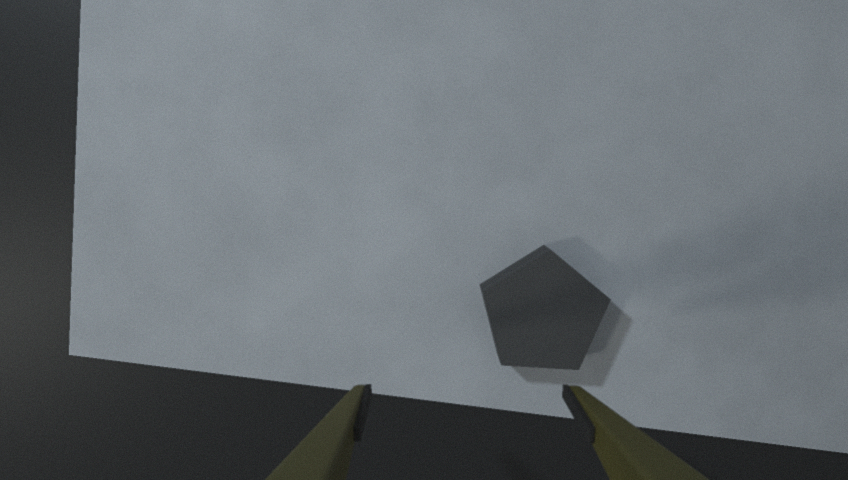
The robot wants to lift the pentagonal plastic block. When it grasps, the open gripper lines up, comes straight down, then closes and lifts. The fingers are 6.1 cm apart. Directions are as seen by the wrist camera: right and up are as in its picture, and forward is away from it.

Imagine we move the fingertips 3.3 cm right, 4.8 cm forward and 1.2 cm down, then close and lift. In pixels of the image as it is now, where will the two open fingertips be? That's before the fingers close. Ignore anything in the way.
(462, 384) and (610, 385)

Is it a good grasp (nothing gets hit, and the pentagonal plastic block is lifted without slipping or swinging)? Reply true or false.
false
